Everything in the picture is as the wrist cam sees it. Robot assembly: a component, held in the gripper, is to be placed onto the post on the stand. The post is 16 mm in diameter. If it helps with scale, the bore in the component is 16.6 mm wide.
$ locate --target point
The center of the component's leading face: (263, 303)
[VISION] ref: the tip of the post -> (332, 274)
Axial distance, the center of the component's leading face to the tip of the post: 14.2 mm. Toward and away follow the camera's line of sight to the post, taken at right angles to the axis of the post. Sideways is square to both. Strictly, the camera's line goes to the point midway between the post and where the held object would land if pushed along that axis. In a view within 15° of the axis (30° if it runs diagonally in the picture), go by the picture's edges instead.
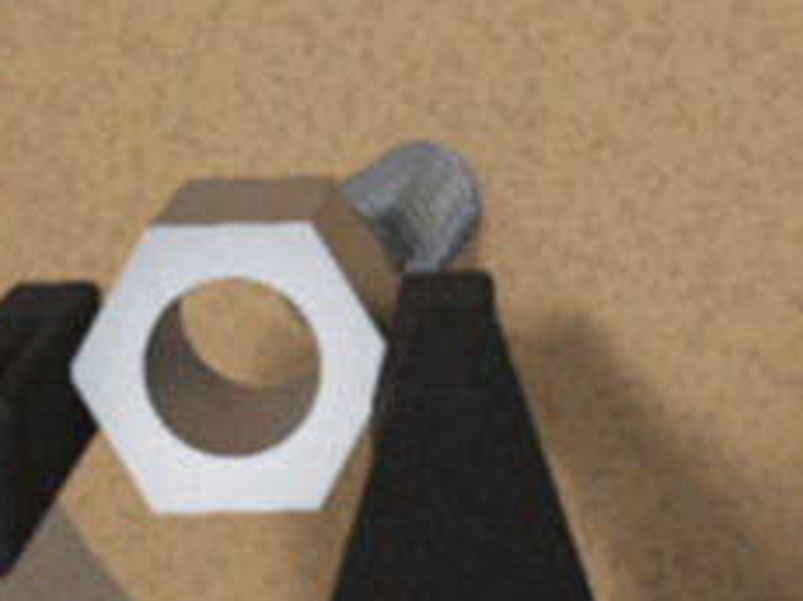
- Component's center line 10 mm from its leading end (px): (241, 349)
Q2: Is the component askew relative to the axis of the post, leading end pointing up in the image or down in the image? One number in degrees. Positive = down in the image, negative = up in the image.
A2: -13
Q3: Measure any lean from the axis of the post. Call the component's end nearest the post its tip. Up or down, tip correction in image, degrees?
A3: Down 13°
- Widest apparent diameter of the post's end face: 136 px
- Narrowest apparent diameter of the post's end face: 111 px
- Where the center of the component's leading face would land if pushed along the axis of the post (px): (331, 251)
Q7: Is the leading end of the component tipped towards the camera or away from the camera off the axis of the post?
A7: Away
